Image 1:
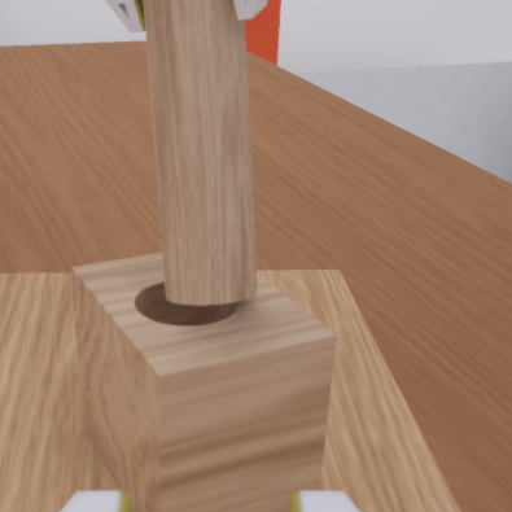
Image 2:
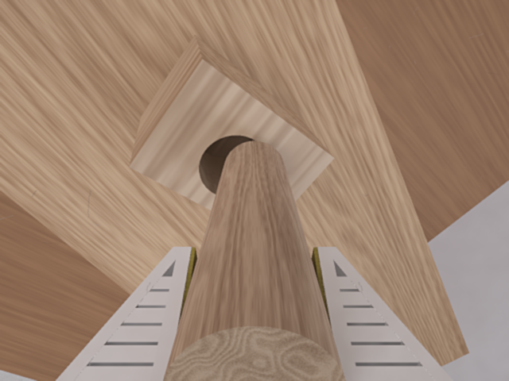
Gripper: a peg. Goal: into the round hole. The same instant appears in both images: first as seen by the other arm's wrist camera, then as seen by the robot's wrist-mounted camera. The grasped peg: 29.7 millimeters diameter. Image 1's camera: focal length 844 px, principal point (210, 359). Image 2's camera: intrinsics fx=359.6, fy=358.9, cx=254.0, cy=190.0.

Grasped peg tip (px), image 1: (211, 295)
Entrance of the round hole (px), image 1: (186, 301)
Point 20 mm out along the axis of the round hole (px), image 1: (187, 245)
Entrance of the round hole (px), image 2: (234, 168)
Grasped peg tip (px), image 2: (254, 171)
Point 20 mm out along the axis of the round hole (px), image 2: (240, 188)
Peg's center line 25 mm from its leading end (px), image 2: (254, 188)
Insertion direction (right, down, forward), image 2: [-0.18, -0.51, 0.84]
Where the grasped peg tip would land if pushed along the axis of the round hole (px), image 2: (252, 166)
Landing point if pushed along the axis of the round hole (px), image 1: (211, 307)

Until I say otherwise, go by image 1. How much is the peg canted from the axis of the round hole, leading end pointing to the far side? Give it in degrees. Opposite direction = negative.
-15

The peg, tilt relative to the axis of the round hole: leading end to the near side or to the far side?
Near side

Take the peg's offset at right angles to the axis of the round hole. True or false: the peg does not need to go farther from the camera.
False

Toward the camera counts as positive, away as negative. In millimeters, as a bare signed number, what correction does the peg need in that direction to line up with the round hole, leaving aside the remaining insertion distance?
-4.1

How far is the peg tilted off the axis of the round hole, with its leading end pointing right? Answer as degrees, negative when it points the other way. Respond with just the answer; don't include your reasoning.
5
